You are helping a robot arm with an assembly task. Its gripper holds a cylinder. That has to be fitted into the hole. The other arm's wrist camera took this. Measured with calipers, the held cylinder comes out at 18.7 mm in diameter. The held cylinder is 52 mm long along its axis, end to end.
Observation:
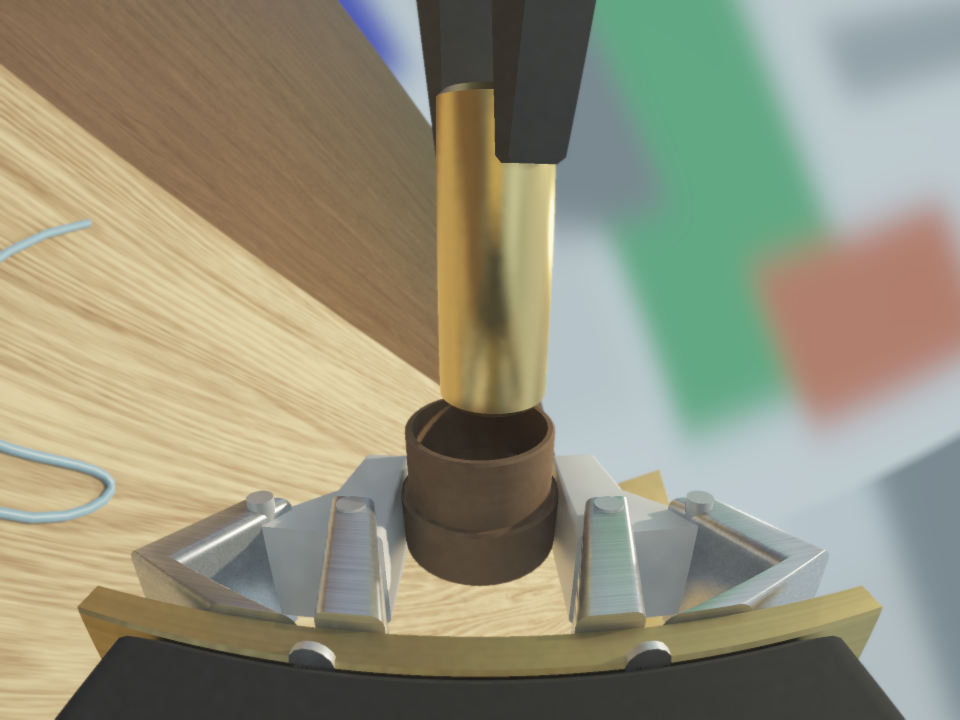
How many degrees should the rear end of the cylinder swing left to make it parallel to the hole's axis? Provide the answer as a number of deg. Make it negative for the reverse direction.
0
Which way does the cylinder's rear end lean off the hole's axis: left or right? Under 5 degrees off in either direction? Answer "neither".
neither
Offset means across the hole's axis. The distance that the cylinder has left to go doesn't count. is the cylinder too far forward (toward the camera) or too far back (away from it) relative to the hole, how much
too far back, 6.0 mm
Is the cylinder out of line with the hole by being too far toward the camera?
No
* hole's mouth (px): [480, 424]
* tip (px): [492, 395]
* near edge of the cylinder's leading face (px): [493, 417]
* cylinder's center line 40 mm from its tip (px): [495, 163]
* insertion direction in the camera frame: [0.00, 0.93, 0.36]
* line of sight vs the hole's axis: 62 degrees
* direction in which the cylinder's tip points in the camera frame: [-0.01, 0.93, 0.37]
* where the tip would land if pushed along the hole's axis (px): [492, 408]
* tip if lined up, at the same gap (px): [480, 411]
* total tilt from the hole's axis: 1 degree
